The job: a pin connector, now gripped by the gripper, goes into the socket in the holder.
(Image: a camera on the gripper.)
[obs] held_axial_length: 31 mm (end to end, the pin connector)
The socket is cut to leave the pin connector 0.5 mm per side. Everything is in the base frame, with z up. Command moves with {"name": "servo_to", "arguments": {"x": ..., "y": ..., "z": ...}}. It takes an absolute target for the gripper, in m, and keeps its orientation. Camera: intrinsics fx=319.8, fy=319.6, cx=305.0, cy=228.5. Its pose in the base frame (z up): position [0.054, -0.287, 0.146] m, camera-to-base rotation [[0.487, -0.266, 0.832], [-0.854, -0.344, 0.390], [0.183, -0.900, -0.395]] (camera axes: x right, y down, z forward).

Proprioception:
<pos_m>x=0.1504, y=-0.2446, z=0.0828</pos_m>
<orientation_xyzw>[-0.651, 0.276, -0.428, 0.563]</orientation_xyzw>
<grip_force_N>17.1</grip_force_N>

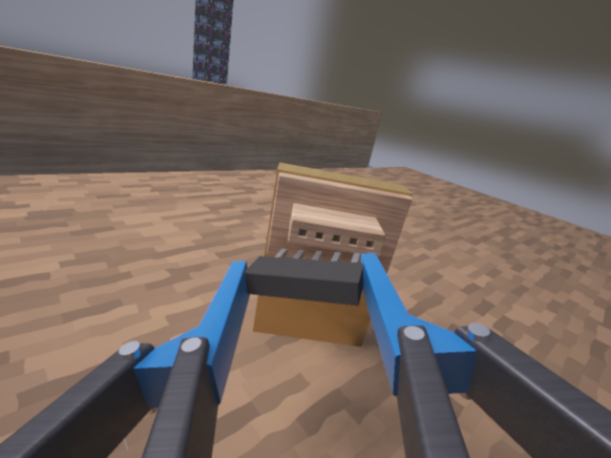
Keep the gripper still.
{"name": "servo_to", "arguments": {"x": 0.1504, "y": -0.2446, "z": 0.0828}}
